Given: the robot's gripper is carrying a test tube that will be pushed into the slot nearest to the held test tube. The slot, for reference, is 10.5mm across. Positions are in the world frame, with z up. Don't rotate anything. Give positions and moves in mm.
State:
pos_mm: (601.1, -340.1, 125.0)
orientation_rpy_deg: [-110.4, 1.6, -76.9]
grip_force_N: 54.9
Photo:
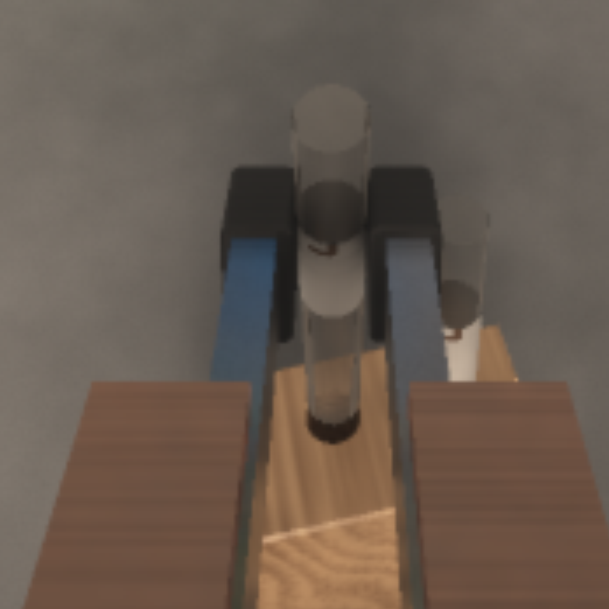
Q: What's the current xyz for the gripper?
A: (601.1, -340.1, 125.0)

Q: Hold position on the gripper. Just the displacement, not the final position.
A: (0.0, 0.0, 0.0)
